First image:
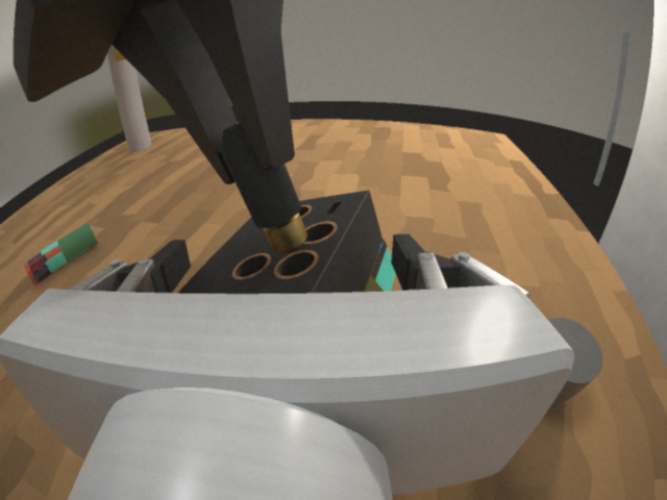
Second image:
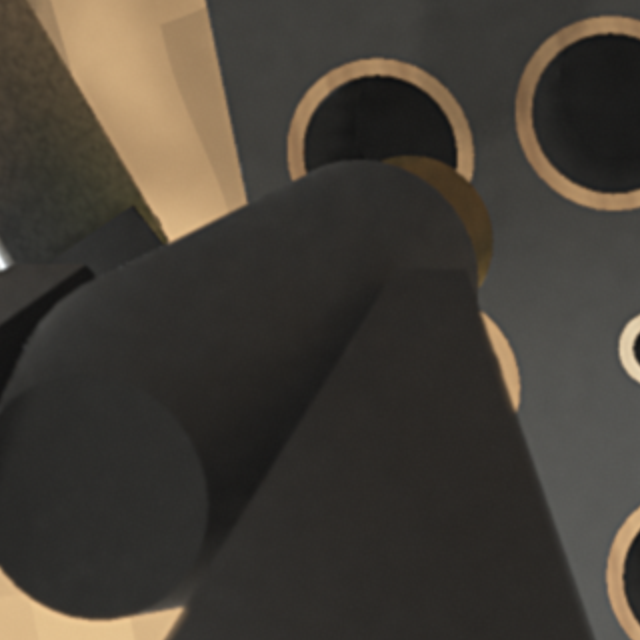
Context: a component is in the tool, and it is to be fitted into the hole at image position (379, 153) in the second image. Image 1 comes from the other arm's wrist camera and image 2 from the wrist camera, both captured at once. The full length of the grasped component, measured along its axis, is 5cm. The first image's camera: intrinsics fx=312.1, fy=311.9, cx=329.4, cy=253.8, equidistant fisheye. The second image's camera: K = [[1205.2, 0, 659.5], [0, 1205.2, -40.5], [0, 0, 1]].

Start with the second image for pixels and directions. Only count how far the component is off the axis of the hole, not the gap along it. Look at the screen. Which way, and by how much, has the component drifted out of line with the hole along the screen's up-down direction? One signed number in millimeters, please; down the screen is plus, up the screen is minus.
+6.1 mm
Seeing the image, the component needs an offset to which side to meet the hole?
The left
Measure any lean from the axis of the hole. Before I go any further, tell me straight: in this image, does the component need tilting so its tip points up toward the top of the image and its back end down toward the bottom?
Yes
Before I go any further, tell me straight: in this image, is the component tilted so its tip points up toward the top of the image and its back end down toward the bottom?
No
